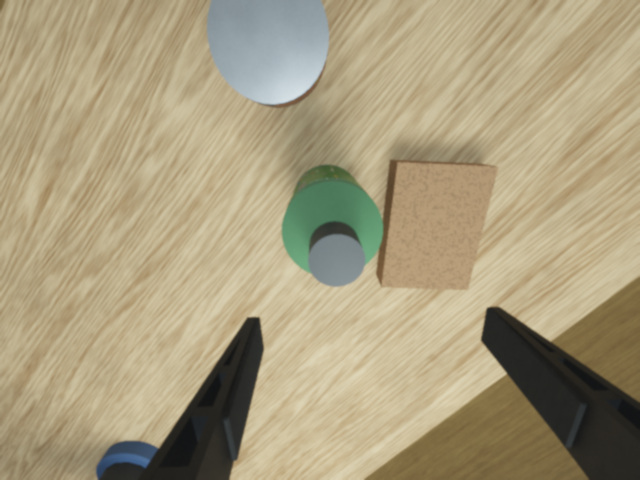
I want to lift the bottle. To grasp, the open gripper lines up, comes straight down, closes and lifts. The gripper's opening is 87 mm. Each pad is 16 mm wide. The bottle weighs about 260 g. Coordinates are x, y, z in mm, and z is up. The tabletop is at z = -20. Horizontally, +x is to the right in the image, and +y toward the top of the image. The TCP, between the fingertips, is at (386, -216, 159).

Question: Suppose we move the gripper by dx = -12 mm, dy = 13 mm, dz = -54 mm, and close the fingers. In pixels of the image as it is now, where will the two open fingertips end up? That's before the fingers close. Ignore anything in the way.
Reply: (256, 249) and (413, 243)

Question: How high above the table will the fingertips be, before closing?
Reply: 125 mm

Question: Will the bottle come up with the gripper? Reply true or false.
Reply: true

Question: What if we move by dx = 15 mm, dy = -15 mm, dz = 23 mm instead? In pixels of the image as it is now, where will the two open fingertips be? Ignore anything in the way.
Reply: (297, 412) and (554, 401)

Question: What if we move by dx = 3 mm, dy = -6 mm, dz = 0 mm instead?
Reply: (271, 345) and (488, 336)

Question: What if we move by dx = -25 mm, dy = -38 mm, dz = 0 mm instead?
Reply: (211, 405) and (409, 397)

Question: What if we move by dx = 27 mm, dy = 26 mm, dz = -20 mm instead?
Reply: (328, 251) and (531, 243)
